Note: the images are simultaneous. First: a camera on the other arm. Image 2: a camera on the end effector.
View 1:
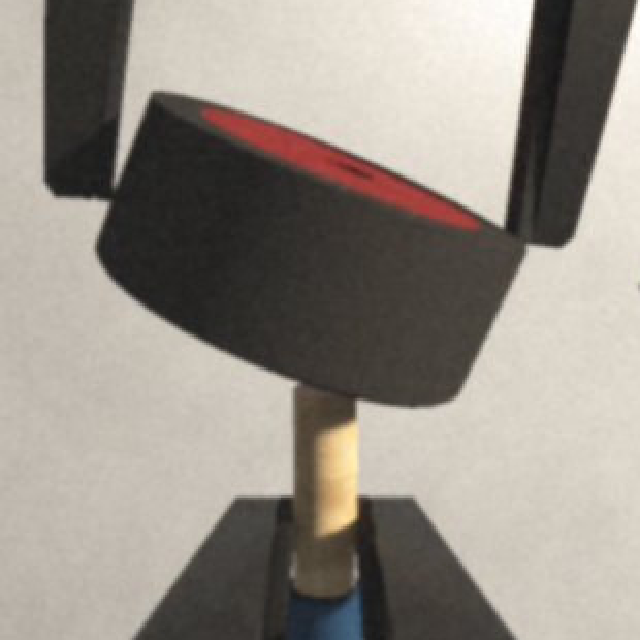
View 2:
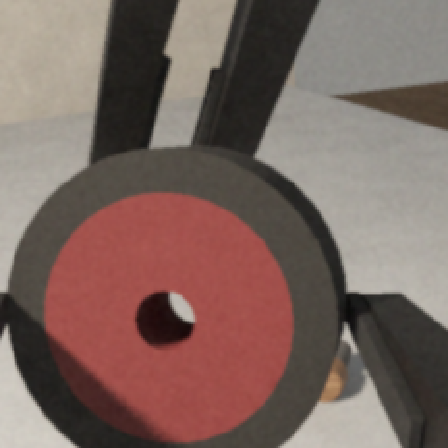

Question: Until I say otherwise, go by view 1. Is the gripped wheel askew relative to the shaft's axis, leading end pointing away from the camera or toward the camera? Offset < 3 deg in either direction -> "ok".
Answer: Away

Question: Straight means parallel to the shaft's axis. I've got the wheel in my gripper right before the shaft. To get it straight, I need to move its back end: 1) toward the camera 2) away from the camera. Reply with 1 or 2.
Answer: 2
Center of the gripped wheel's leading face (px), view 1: (279, 313)
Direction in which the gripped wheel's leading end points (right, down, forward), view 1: [-0.38, 0.87, 0.32]

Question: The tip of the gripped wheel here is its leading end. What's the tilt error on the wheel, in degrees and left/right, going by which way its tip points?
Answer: 22° left

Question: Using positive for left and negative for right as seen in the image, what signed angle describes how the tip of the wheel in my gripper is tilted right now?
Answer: 22°
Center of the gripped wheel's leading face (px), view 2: (195, 296)
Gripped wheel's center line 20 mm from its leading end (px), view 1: (338, 172)

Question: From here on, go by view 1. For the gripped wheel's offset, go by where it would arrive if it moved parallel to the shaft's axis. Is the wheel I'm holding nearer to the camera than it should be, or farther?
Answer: It's farther than it should be.
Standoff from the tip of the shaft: 9.7 mm
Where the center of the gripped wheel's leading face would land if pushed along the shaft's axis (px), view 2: (188, 278)
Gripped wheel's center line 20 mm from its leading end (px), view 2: (166, 319)
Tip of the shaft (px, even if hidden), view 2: (157, 264)
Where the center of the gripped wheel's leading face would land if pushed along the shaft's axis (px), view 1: (279, 385)
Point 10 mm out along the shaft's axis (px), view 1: (325, 313)
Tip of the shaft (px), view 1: (325, 388)

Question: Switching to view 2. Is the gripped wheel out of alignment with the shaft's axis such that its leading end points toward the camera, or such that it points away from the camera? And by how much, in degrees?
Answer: Away, 16 deg

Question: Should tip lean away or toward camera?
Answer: toward
